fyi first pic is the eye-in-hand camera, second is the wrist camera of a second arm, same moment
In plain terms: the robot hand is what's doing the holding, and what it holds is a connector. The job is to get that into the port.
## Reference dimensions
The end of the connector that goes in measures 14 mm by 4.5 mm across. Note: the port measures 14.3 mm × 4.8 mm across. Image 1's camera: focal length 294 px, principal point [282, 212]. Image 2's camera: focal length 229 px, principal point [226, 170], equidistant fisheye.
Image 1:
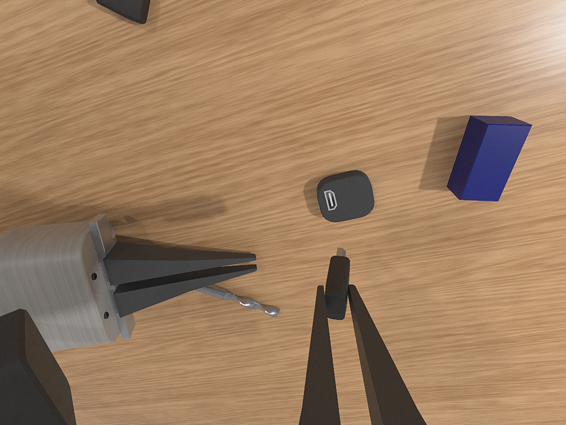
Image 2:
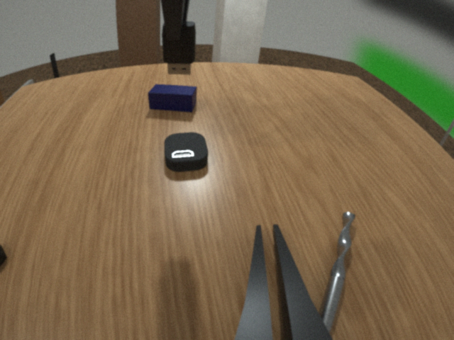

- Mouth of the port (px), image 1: [331, 200]
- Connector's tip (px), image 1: [341, 258]
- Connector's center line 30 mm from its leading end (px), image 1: [335, 301]
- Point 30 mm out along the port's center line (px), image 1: [334, 222]
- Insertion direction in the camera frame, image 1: [0.06, -0.52, 0.85]
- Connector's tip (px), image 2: [179, 72]
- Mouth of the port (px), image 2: [182, 153]
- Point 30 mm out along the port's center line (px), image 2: [181, 120]
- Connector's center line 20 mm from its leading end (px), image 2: [179, 44]
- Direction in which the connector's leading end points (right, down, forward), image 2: [-0.10, 0.58, 0.81]
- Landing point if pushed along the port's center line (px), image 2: [181, 153]
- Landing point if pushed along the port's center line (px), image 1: [331, 199]
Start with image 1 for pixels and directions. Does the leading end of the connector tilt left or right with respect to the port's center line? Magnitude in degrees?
Right, 11.1°
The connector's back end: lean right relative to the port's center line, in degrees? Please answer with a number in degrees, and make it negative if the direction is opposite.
-11.1
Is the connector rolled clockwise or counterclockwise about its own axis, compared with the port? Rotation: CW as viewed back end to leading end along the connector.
Clockwise
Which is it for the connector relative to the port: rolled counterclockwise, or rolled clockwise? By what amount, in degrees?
Clockwise, 12.3°
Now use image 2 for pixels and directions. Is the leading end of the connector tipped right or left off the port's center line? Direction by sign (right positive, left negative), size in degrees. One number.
1.3
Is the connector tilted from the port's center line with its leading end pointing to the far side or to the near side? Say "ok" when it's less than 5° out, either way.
Far side
